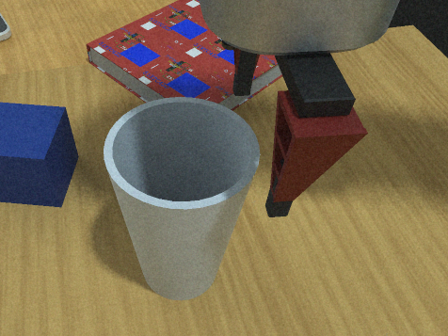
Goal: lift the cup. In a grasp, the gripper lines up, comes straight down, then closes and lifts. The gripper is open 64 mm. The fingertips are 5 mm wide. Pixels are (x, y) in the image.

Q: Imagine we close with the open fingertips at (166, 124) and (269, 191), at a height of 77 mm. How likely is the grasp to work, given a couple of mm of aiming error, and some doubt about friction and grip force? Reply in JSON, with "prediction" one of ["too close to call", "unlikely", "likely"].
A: {"prediction": "too close to call"}
